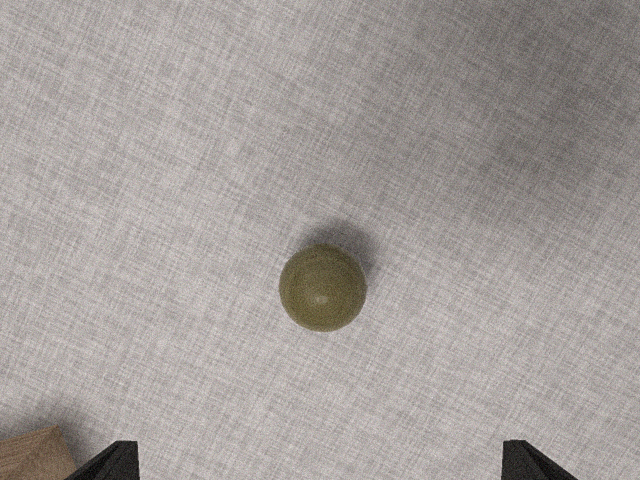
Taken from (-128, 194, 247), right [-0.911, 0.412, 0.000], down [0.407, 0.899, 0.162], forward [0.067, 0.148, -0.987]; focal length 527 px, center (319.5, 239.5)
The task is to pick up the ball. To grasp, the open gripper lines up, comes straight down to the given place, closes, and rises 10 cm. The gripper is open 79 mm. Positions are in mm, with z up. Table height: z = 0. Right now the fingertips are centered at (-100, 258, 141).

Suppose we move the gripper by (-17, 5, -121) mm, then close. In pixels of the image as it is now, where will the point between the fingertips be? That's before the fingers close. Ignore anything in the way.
(358, 307)

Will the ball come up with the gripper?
Yes.
